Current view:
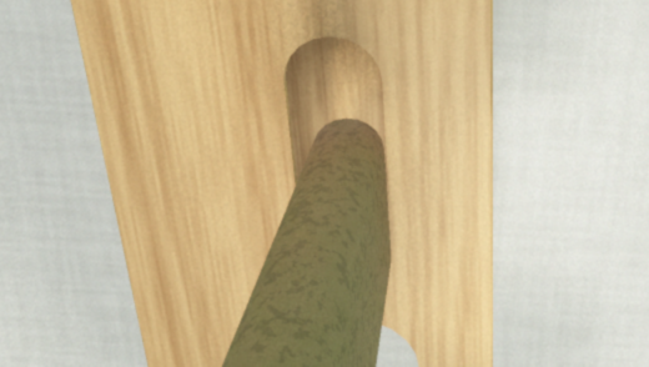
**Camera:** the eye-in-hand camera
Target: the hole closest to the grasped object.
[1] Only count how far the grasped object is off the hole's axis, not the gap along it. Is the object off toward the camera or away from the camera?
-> away from the camera
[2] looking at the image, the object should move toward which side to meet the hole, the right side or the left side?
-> the left side
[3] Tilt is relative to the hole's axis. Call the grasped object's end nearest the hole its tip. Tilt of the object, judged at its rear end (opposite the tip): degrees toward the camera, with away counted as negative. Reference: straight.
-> 5.0°
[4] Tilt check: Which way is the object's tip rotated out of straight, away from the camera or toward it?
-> The tip is rotated 5.0° away from the camera.
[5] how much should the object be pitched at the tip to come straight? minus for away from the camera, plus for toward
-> +5.0°
